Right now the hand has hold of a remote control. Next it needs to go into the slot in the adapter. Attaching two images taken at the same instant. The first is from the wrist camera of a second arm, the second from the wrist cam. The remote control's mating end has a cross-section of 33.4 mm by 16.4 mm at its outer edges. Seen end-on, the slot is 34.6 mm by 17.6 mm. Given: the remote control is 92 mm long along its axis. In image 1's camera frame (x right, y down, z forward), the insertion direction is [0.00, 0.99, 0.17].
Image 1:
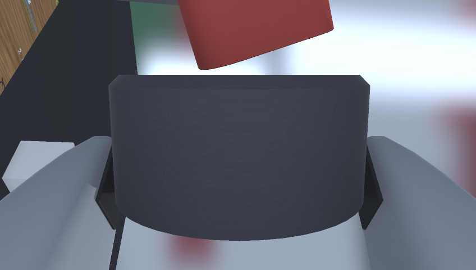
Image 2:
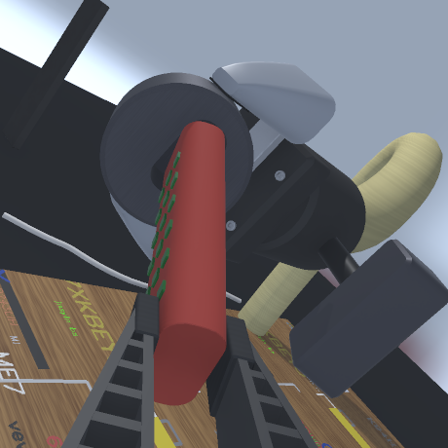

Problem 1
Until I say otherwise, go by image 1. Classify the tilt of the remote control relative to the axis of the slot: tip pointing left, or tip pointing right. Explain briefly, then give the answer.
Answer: Tip at (266, 48)
10 mm back along its center line: (255, 5)
If it were straight, that would be at (267, 4)
The difference has a component of 11.3 px left
At about 4.36 px/mm, that's 11.3 / 4.36 = 2.6 mm
Its back end leans asin(2.6 / 10) = 15° that way, so its tip points right
Answer: right

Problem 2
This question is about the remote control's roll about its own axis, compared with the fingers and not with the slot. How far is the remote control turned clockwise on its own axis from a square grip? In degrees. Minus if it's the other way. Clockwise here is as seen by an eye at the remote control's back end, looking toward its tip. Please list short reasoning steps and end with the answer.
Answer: Across its tip, its midline runs from (201, 70) to (324, 29)
Square in the fingers, that would run from (202, 70) to (322, 29)
So it's rolled about 3° clockwise
Answer: 3

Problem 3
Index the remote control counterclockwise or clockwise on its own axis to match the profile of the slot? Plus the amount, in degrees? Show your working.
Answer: Across its tip, its midline runs from (201, 70) to (324, 29)
Matched to the slot, that would run from (199, 68) to (336, 28)
So it's rolled about 21° counterclockwise
Answer: 21° clockwise

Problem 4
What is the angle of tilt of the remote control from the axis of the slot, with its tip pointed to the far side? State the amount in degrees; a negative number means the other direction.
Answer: 9
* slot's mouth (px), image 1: (254, 74)
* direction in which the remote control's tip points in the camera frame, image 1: [0.27, 0.92, 0.30]
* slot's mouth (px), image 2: (188, 158)
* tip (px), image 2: (193, 158)
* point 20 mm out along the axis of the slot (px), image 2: (189, 175)
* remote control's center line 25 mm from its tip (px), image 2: (190, 199)
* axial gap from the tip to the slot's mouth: 6.0 mm
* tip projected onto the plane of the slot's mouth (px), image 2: (193, 153)
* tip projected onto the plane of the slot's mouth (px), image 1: (266, 74)
